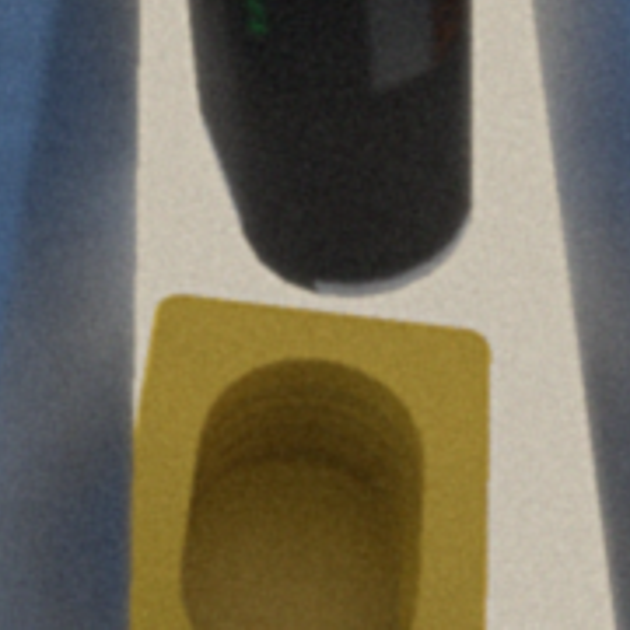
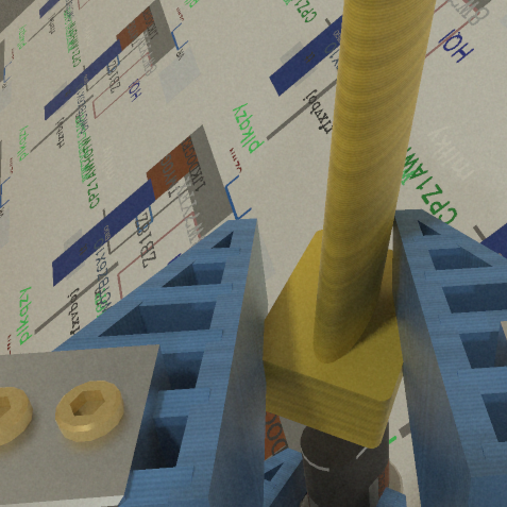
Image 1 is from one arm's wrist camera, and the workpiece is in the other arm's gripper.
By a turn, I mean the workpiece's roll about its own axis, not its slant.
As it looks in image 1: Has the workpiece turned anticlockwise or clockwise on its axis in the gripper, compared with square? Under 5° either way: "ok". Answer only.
anticlockwise

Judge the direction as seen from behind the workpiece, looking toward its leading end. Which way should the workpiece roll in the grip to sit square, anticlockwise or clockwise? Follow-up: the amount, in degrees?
23° anticlockwise

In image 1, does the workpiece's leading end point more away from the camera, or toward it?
toward

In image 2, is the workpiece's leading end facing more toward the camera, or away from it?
away
